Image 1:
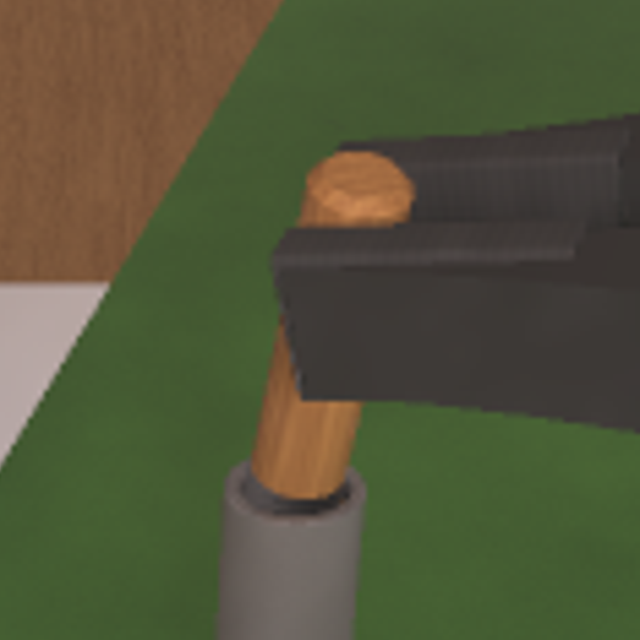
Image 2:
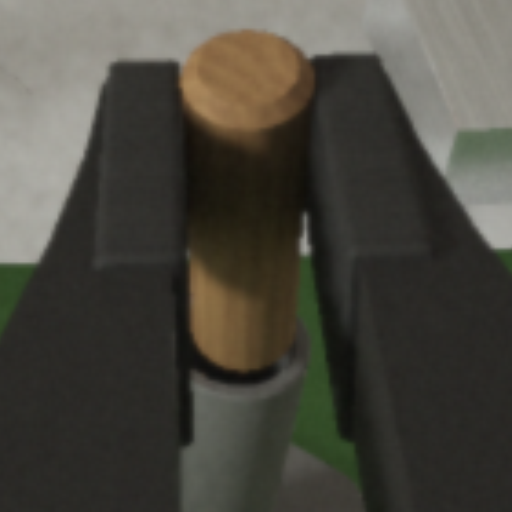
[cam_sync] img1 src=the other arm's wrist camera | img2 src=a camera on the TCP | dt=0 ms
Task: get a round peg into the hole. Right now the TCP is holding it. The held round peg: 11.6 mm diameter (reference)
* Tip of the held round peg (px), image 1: (296, 475)
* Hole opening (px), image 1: (294, 485)
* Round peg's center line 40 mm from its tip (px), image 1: (357, 199)
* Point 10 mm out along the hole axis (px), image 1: (299, 414)
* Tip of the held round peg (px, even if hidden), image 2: (244, 332)
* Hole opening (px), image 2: (236, 338)
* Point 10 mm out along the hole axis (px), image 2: (247, 278)
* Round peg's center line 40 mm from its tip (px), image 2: (247, 91)
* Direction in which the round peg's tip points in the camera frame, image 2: [0.00, 0.53, 0.85]
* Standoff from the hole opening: 1.0 mm
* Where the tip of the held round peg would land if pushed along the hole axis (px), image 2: (243, 338)
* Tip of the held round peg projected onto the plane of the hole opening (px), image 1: (296, 482)
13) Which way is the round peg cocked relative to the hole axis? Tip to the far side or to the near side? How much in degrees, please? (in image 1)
Far side, 9°
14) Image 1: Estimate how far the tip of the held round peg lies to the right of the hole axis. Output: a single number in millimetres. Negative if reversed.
0.2
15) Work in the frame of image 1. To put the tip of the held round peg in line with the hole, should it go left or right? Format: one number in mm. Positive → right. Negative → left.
-0.2
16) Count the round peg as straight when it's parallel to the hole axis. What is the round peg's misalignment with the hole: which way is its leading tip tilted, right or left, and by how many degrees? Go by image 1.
Left, 6 degrees
